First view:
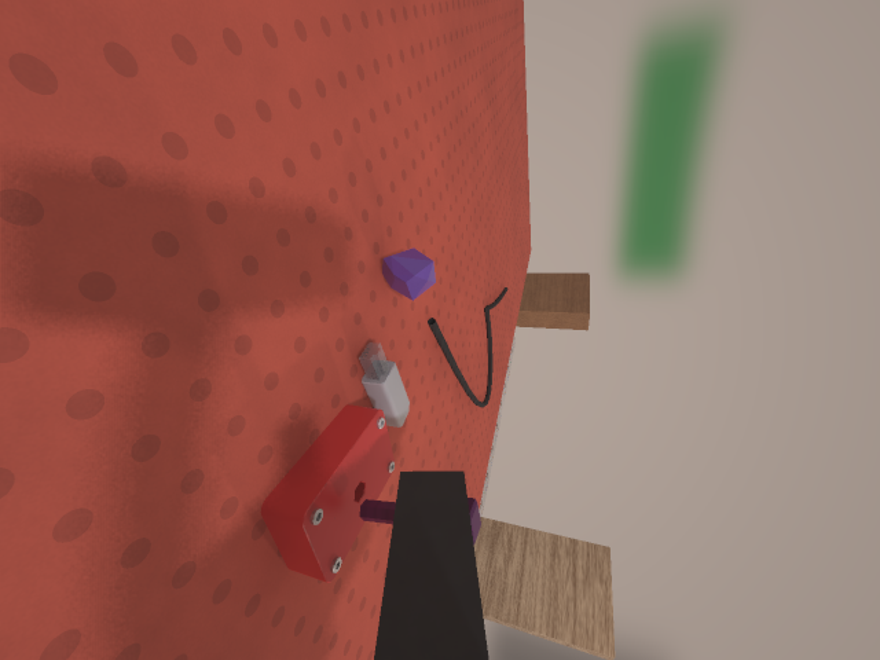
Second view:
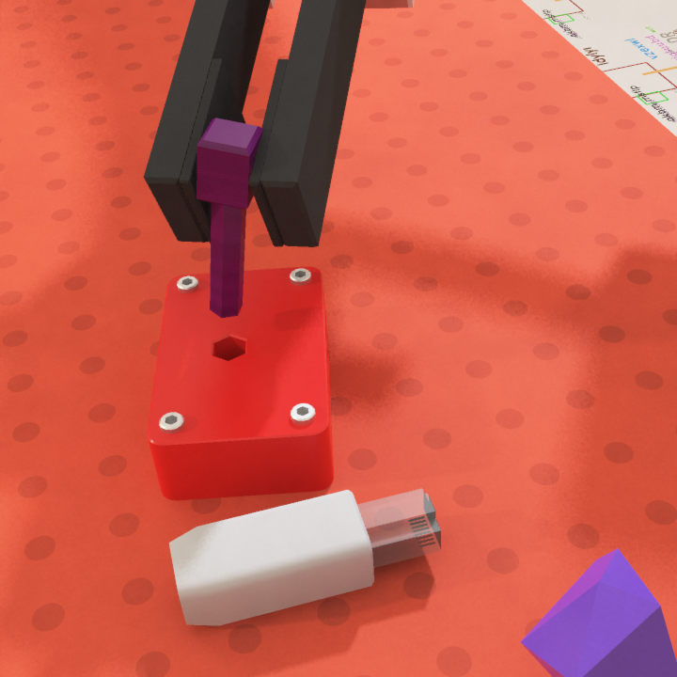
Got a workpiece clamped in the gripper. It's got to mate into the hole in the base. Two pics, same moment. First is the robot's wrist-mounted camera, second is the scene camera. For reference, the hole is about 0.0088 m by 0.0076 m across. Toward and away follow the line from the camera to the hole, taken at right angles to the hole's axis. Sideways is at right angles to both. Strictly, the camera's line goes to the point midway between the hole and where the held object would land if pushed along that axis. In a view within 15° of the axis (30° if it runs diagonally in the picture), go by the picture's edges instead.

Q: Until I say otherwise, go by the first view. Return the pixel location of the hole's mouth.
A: x=360, y=491

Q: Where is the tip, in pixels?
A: x=364, y=509

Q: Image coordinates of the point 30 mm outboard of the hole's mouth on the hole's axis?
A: x=425, y=507

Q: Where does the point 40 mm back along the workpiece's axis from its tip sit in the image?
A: x=457, y=520

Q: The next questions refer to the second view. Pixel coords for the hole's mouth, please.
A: x=229, y=347

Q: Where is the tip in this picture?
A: x=226, y=307

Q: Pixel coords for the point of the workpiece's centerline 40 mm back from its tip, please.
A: x=230, y=163

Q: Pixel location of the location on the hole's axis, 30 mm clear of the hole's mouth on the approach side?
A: x=211, y=242

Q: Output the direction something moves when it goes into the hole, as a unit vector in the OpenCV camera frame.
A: [0.06, 0.75, 0.66]

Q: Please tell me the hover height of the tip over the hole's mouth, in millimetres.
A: 6.3 mm

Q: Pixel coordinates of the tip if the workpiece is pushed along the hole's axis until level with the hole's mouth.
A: x=229, y=327

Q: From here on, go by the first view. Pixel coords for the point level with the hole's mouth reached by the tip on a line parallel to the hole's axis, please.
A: x=351, y=506

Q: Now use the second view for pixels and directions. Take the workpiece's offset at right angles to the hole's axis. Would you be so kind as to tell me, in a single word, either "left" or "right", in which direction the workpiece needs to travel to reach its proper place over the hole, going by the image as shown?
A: left

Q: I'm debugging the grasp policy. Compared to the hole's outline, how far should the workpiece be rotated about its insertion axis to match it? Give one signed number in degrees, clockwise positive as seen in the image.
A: -14°

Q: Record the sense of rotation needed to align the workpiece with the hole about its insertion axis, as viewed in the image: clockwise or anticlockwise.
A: anticlockwise

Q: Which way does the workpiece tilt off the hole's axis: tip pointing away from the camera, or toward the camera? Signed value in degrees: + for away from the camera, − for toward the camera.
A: 3

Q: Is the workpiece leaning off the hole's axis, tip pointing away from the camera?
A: Yes

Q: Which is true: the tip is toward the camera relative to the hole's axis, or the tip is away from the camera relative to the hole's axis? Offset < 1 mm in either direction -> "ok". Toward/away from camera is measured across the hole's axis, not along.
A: Away

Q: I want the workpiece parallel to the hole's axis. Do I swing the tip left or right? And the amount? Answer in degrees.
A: Right, 8°

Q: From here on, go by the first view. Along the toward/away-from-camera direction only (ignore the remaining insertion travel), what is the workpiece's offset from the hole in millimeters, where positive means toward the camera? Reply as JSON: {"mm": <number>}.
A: {"mm": 3.6}

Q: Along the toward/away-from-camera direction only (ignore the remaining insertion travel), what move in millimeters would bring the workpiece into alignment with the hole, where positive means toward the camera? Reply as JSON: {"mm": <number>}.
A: {"mm": -3.6}
